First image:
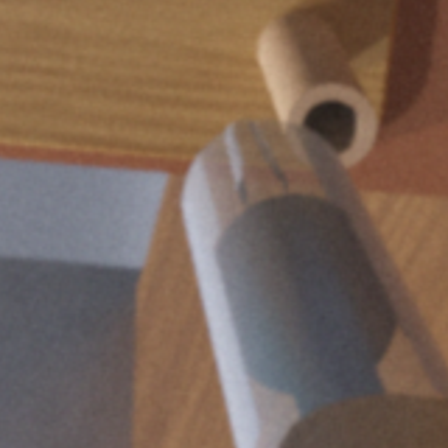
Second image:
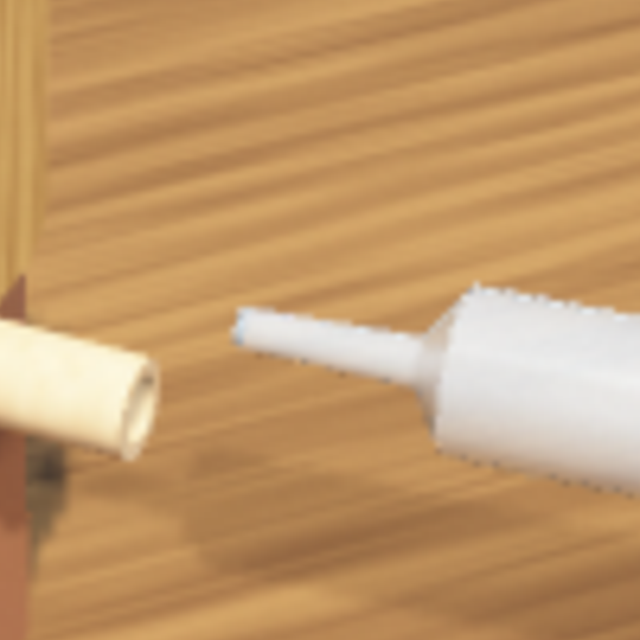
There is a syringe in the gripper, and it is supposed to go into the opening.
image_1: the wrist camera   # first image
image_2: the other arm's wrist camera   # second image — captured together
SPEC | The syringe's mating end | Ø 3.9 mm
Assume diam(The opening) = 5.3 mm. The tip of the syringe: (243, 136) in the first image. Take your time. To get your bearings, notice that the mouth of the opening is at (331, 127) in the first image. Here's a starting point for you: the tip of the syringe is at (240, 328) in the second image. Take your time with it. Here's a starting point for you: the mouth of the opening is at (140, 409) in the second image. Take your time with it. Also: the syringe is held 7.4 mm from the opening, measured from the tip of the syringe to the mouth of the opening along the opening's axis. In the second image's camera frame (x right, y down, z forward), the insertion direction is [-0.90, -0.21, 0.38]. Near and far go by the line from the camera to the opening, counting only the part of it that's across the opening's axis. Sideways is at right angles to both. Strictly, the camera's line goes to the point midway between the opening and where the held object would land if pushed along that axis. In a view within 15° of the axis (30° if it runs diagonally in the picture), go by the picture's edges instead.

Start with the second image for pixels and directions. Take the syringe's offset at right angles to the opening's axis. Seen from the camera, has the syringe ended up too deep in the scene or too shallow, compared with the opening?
Too shallow
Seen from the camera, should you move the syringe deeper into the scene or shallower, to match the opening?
Deeper
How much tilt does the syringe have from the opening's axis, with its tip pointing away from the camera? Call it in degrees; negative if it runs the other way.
-3
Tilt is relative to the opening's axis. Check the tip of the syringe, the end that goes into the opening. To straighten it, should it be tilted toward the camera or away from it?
Away from it
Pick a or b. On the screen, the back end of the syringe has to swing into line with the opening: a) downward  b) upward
a
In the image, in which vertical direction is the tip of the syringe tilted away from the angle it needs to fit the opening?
Down
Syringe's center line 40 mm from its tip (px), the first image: (314, 326)
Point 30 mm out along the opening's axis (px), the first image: (394, 276)
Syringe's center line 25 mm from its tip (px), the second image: (573, 394)
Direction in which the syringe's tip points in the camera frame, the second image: [-0.93, -0.17, 0.32]
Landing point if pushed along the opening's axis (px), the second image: (148, 305)
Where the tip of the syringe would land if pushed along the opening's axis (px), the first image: (234, 105)
